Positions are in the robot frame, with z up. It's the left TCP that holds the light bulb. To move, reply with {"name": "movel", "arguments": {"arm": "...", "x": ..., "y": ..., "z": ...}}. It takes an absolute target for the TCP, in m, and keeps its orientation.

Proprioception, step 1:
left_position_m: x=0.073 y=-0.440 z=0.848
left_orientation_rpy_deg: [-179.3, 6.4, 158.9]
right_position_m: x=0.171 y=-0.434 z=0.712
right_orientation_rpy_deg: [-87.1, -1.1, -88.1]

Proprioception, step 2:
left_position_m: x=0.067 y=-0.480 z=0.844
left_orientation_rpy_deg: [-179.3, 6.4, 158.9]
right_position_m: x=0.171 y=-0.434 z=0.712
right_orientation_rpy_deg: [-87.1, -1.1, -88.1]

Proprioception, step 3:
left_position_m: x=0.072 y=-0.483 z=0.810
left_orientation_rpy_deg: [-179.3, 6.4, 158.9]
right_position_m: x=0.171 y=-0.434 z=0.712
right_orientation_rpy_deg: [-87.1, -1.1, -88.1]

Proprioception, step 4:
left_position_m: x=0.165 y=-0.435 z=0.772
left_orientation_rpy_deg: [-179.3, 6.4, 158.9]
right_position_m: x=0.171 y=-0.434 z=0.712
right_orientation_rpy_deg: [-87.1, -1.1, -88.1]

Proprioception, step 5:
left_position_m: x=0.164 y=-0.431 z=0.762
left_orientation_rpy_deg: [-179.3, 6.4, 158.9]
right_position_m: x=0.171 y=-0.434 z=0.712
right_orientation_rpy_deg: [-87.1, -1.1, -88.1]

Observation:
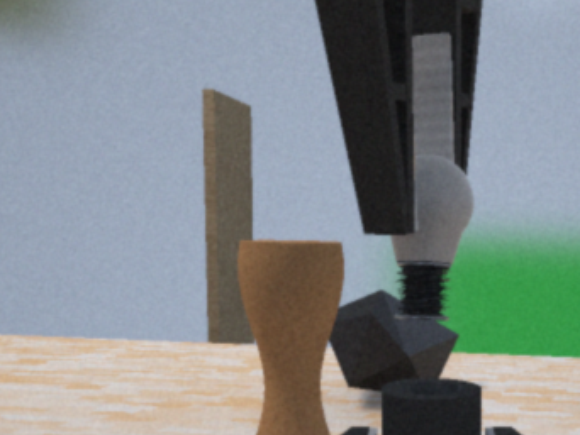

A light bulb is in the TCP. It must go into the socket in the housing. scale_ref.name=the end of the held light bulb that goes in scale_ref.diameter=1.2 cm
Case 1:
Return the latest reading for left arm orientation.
[-179.3, 6.4, 158.9]
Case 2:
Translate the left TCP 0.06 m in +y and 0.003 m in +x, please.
{"name": "movel", "arguments": {"arm": "left", "x": 0.167, "y": -0.371, "z": 0.762}}
